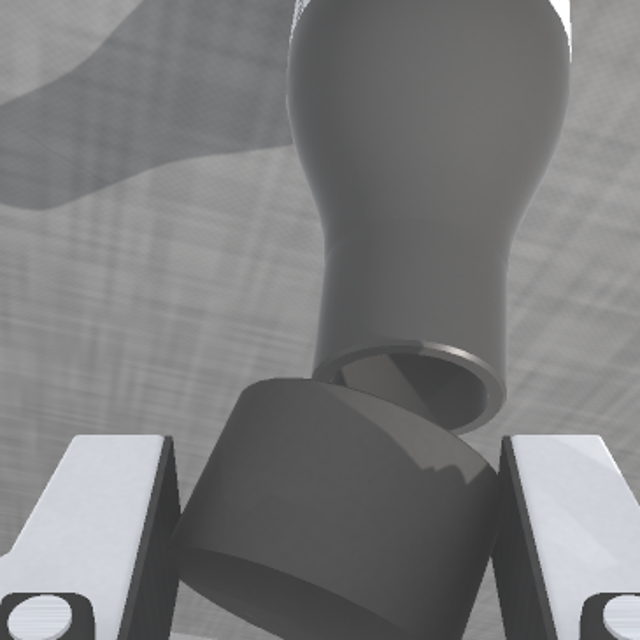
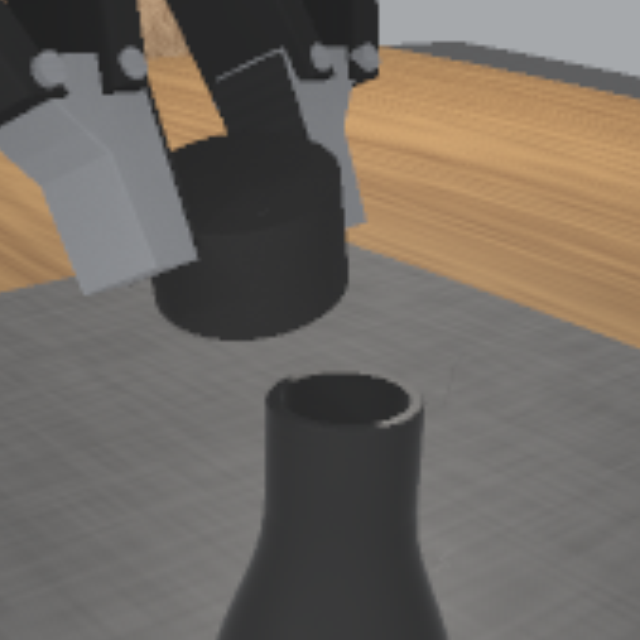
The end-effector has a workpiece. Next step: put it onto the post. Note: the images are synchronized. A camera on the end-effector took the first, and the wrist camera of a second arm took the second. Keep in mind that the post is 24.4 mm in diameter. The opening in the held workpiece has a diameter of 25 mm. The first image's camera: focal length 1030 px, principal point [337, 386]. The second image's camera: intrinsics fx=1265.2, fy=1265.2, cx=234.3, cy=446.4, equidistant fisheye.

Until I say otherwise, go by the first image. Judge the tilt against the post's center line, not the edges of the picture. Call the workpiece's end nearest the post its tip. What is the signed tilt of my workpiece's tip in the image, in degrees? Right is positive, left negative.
17°

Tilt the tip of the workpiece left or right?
Left

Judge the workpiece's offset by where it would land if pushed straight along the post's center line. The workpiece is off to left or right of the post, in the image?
Left

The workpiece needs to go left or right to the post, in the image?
Right

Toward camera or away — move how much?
15.3 mm away from the camera.

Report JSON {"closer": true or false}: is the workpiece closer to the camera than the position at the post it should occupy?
{"closer": true}

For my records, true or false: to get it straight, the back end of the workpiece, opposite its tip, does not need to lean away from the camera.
True
